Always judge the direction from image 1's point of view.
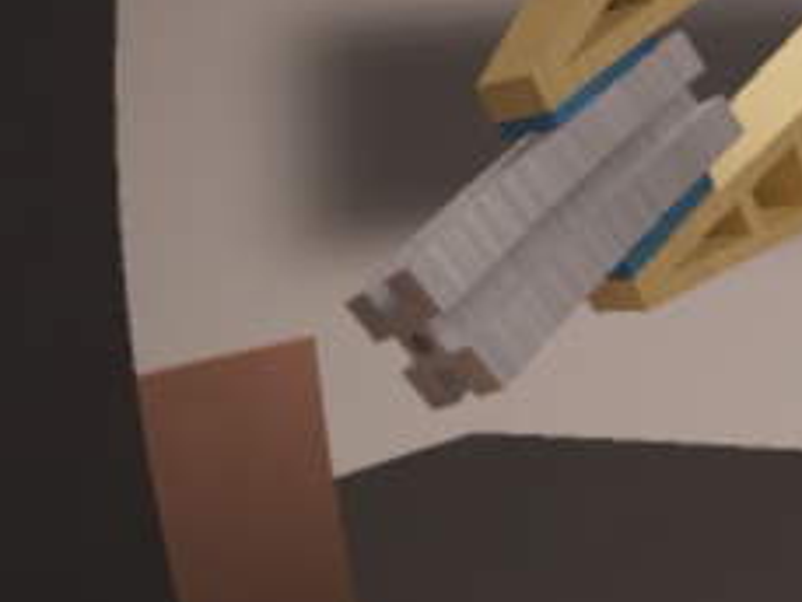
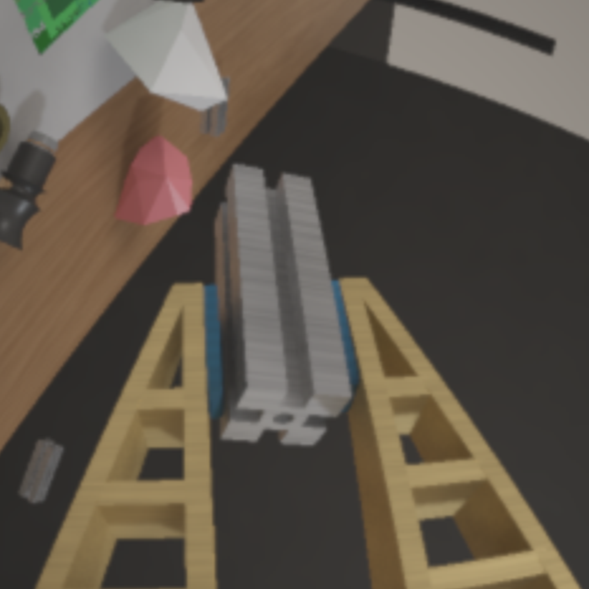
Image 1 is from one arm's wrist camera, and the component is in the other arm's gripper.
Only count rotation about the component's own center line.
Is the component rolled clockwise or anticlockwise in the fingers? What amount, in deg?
14.0 degrees anticlockwise
